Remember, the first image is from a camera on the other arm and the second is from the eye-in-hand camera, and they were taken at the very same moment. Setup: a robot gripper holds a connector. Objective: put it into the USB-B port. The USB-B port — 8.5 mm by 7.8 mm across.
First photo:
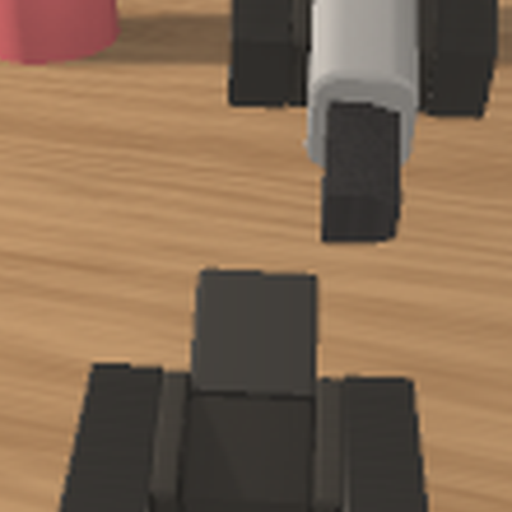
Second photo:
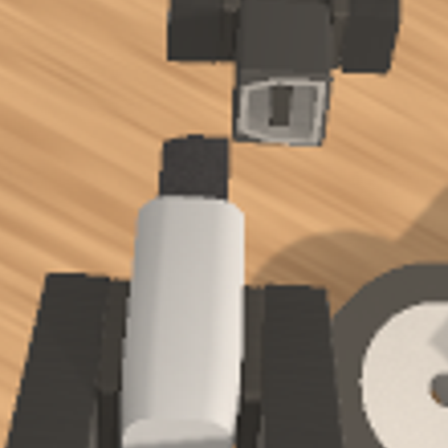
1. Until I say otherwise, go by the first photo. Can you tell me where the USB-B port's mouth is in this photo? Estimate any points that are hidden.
(256,306)
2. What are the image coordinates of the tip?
(361,221)
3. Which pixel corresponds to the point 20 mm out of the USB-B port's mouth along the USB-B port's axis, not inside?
(266,142)
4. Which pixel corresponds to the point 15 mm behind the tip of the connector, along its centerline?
(361,105)
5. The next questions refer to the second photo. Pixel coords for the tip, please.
(195,159)
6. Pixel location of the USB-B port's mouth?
(281,111)
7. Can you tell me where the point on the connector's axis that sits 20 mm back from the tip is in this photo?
(185,304)
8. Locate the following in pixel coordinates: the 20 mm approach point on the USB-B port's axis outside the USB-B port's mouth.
(281,243)
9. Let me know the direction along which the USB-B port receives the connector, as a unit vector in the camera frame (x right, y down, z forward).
[0.00, -0.63, 0.77]
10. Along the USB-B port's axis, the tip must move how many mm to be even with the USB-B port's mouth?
9.7 mm
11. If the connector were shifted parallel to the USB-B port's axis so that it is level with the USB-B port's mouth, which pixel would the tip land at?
(199,98)
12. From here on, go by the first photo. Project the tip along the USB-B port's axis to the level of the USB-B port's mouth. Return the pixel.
(360,303)
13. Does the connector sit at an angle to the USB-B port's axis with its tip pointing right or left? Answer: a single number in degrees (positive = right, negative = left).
0.0
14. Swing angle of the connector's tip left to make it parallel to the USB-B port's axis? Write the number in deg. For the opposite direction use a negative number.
0.0
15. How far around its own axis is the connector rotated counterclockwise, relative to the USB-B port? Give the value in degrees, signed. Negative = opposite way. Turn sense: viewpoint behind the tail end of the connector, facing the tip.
0.0
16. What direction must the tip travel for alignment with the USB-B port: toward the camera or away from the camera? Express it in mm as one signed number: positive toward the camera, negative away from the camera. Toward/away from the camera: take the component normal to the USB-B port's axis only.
-0.9
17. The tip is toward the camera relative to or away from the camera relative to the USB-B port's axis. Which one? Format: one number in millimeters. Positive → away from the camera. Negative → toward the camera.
-0.9
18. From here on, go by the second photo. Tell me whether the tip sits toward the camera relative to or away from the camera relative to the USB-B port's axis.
toward
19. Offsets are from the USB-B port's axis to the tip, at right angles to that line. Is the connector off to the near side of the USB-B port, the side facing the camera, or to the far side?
near
